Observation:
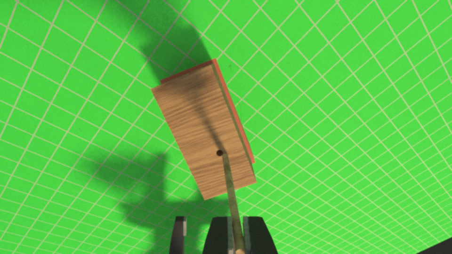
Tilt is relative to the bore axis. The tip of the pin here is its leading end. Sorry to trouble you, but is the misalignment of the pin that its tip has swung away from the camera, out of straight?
No
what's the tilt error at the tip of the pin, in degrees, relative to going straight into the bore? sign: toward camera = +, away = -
+9°
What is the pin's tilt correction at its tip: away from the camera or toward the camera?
The tip needs 9° away from the camera.
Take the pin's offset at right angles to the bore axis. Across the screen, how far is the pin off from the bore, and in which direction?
4 mm to the right
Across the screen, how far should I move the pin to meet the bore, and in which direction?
4 mm to the left
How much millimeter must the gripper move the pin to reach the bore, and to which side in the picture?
4 mm to the left
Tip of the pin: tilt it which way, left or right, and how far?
5° to the right
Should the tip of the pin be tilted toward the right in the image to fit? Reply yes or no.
yes
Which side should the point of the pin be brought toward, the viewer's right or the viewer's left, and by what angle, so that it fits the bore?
The viewer's right, 5°
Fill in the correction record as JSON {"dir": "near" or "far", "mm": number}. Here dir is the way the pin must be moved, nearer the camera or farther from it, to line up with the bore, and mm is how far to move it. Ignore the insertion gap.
{"dir": "near", "mm": 1}
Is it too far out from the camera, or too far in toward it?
Too far out from the camera, 1 mm.
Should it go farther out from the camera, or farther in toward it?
Farther in toward the camera, 1 mm.
